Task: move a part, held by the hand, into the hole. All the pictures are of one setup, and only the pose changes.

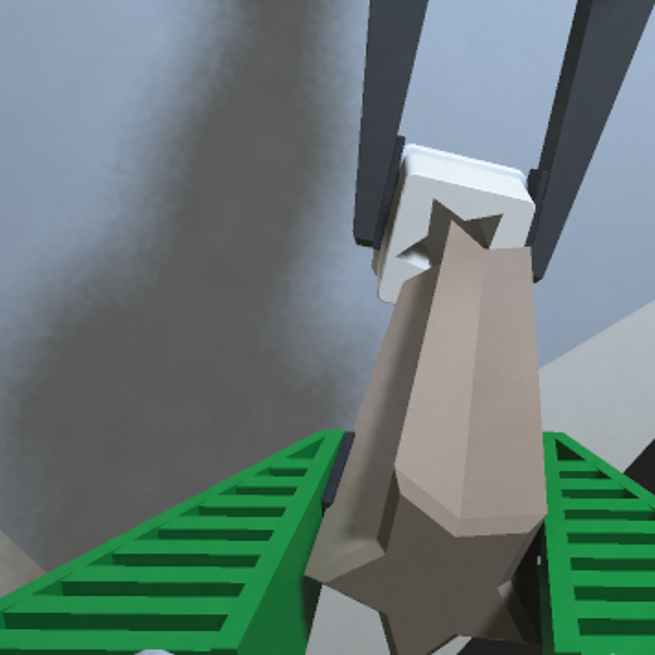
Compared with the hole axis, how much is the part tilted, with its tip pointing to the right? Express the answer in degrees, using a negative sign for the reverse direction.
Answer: 7.8
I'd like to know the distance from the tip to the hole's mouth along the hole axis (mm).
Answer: 39 mm

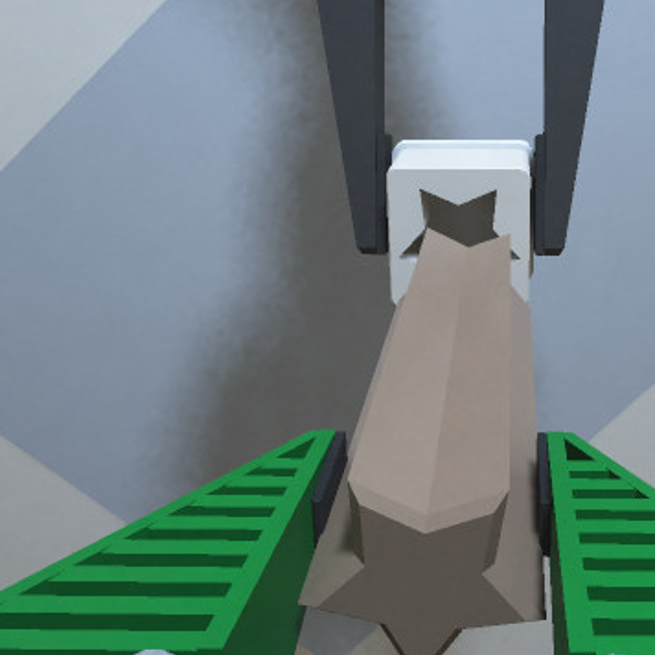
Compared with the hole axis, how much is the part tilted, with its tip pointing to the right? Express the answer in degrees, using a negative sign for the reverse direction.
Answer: 0.0
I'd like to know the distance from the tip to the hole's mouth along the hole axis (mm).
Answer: 27 mm

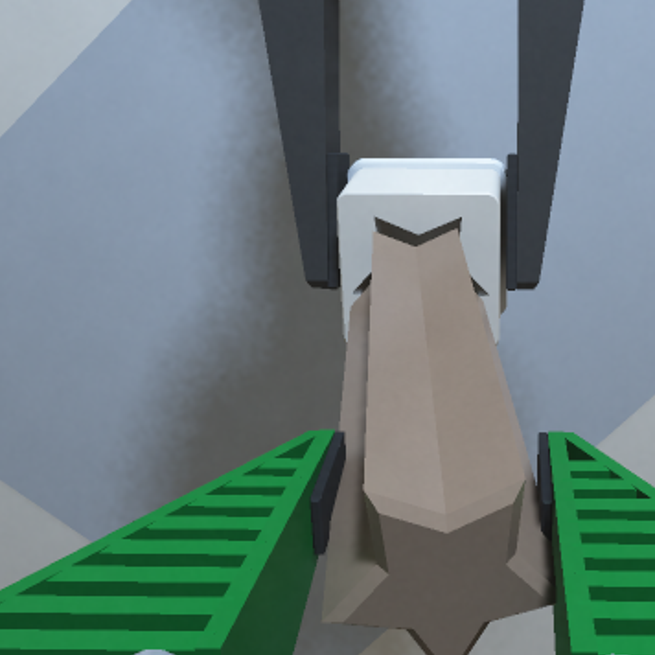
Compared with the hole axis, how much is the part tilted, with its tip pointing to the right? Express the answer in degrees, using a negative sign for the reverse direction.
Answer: -7.7
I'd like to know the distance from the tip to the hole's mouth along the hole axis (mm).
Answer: 4 mm

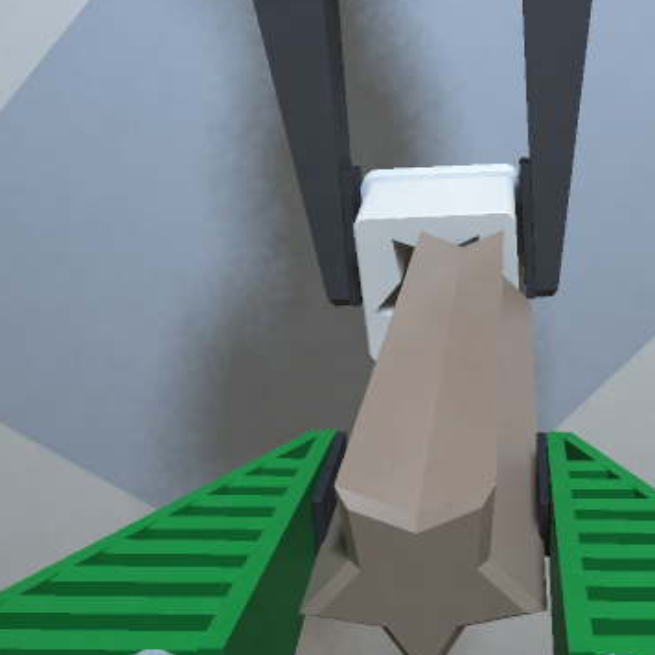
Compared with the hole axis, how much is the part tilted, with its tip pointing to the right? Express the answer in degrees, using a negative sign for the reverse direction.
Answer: 1.6
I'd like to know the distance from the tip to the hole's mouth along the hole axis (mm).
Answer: 4 mm
